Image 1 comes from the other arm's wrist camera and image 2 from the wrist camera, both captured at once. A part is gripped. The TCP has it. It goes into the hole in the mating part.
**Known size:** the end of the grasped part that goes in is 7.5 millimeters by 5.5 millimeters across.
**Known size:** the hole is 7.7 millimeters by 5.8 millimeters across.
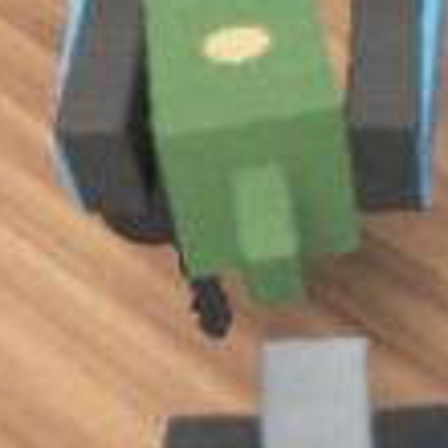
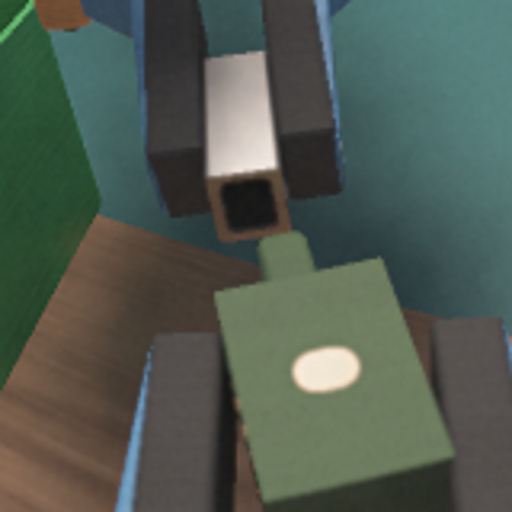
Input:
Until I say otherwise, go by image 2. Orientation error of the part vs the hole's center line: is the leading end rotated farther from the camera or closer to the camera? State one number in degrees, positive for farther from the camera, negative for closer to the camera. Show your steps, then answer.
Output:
Leading end at (281, 252)
30 mm back along its center line: (350, 483)
If it were straight, that would be at (309, 475)
The difference has a component of 15.4 px farther from the camera
At about 5.62 px/mm, that's 15.4 / 5.62 = 2.7 mm
Its rear end leans asin(2.7 / 30) = 5° that way, so its leading end points closer to the camera
Final answer: -5
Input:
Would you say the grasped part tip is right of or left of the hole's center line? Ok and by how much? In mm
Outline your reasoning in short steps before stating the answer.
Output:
Leading end at (281, 252), hole at (249, 206)
Gap along the axis ≈ 9.4 mm
Pushed straight in, it lands at (275, 196)
Its miss has a component of 26.6 px right
Scale that way ≈ 8.39 px/mm
Offset = 26.6 / 8.39 = 3.2 mm
Final answer: Right, 3.2 mm
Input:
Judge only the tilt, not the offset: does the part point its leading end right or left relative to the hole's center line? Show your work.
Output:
Leading end at (281, 252)
30 mm back along its center line: (350, 483)
If it were straight, that would be at (309, 475)
The difference has a component of 40.5 px right
At about 10.62 px/mm, that's 40.5 / 10.62 = 3.8 mm
Its rear end leans asin(3.8 / 30) = 7° that way, so its leading end points left
Final answer: Left
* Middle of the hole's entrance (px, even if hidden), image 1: (316, 376)
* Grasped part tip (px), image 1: (276, 281)
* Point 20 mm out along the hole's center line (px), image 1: (311, 195)
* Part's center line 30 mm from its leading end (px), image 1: (242, 71)
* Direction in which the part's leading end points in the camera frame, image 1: [0.16, 0.59, -0.79]
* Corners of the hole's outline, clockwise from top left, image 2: (220, 185), (268, 178), (277, 225), (230, 232)
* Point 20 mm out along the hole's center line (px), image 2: (260, 332)
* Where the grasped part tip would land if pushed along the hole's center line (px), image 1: (276, 371)
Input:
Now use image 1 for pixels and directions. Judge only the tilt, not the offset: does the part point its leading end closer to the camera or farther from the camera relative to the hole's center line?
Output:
Closer
